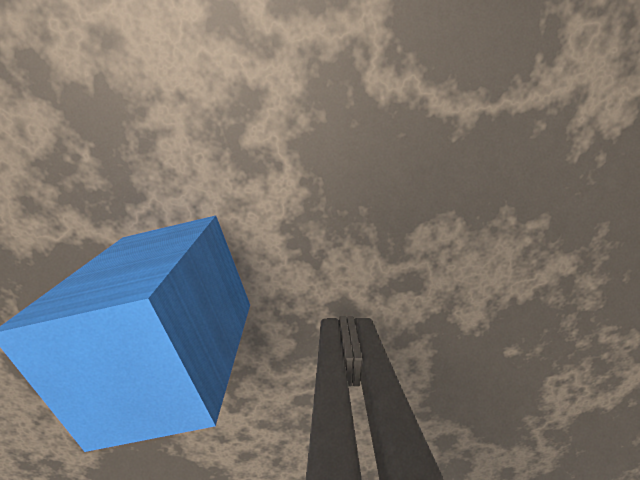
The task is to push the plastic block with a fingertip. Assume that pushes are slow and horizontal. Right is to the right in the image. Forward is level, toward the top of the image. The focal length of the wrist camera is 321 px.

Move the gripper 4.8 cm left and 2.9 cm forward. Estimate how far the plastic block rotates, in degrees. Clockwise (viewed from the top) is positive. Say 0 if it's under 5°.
-20
